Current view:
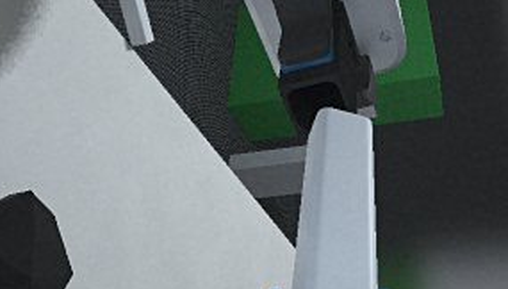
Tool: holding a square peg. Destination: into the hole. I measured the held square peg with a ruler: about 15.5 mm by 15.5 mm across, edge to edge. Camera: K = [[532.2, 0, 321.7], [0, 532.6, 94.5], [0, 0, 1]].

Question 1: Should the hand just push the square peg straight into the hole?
No. Tilt the square peg's back end 2 deg closer to the camera, pivoting on its tip. Roll it 34 deg counterclockwise, as seen from its back end. Move the square peg 7 mm left and 5 mm farther from the camera. Then push it straight in.
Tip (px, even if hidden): (339, 130)
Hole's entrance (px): (317, 106)
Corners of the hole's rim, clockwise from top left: (283, 91), (335, 79), (350, 121), (301, 132)
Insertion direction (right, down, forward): [0.03, -0.58, 0.82]
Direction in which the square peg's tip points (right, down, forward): [0.05, -0.61, 0.79]
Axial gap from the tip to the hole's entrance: 17 mm
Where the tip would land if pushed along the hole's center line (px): (339, 95)
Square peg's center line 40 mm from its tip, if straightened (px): (338, 246)
